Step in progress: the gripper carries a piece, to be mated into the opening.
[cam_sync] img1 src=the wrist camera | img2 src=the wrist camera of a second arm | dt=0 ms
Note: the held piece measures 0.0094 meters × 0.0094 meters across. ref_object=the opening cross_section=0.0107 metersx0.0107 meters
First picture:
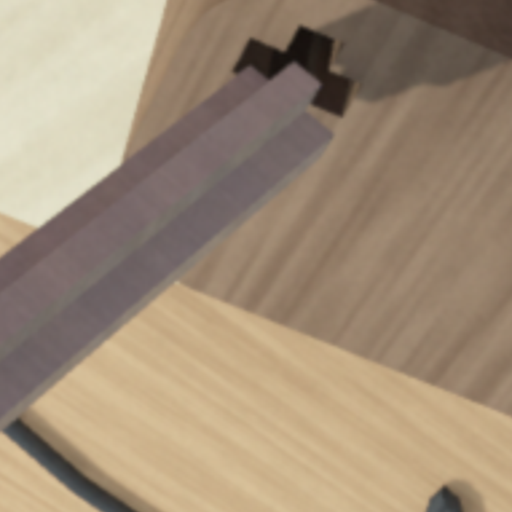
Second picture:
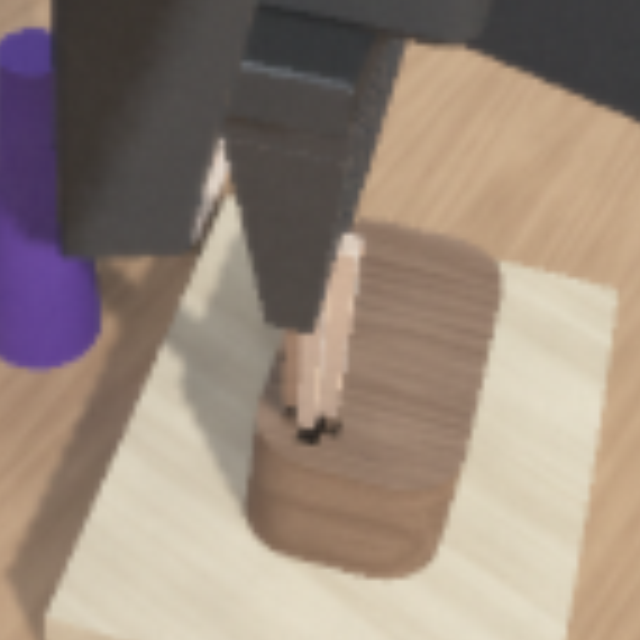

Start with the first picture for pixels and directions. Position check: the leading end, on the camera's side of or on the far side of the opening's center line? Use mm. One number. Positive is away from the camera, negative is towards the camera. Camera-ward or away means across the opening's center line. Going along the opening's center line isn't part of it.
-0.8

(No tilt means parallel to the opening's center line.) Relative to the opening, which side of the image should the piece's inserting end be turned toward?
Left

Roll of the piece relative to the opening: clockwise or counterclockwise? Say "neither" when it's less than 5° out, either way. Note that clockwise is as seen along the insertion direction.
neither

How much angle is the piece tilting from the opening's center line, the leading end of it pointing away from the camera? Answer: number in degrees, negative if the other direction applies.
5.4

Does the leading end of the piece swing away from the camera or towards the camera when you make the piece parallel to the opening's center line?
Towards

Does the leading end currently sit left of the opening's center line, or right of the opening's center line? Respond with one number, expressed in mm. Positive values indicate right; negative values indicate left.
-0.3

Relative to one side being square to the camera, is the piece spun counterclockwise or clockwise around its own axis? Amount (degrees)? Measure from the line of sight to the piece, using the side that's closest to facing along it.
Counterclockwise, 16.3°
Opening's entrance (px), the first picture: (296, 78)
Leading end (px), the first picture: (286, 110)
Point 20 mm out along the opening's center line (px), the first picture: (266, 232)
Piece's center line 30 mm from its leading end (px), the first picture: (80, 278)
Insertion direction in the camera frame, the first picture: [0.19, -0.73, 0.66]
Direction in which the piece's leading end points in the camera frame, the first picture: [0.58, -0.52, 0.63]
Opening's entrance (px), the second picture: (312, 422)
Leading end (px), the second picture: (311, 403)
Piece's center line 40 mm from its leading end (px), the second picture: (317, 334)
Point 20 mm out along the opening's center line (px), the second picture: (325, 347)
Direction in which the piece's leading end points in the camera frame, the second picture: [0.09, 0.34, 0.93]
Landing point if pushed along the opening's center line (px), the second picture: (308, 423)
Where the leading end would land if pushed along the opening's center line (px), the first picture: (294, 70)

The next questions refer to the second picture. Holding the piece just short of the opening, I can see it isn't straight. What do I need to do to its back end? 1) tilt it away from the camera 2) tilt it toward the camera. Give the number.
1

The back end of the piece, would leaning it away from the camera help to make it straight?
Yes

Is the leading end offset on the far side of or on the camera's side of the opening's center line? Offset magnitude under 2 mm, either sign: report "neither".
neither
